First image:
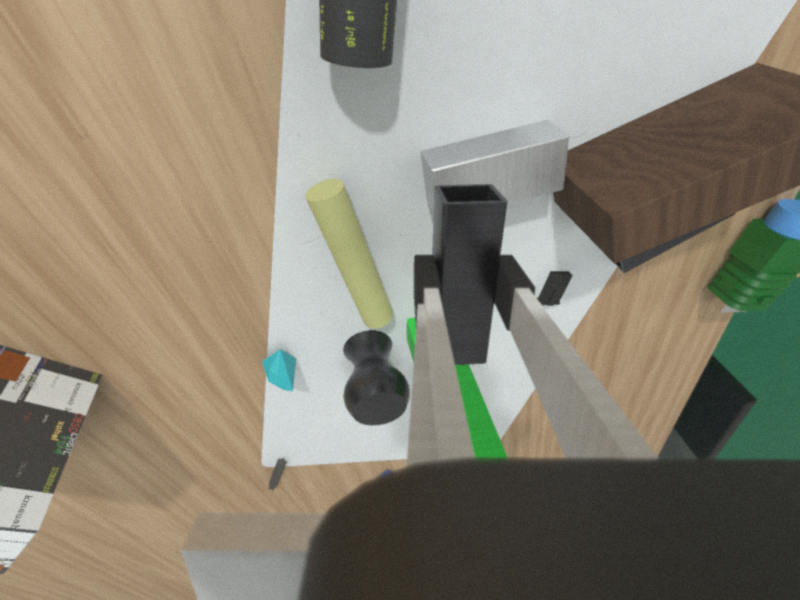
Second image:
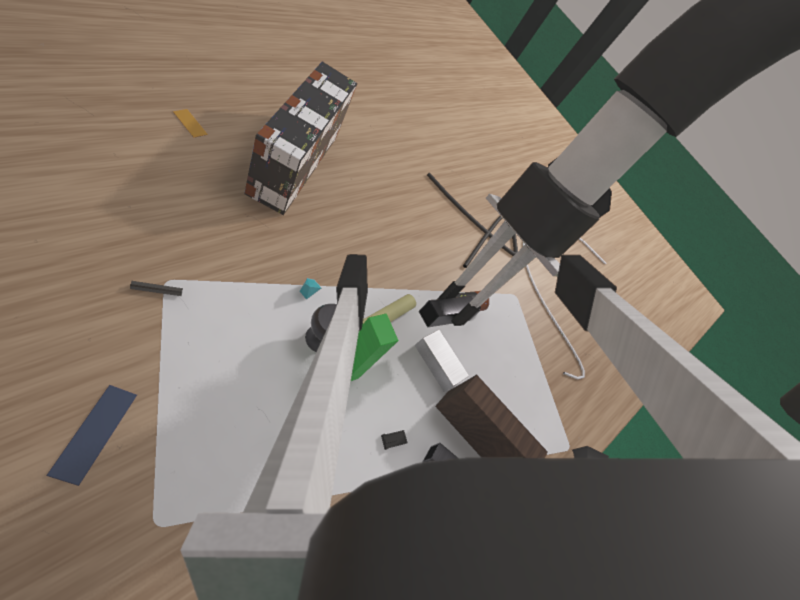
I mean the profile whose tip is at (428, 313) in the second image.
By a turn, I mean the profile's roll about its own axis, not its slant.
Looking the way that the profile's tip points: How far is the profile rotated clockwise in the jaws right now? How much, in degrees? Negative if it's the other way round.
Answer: -4

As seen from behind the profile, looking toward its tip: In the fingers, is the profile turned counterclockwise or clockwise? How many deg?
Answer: counterclockwise, 4 deg
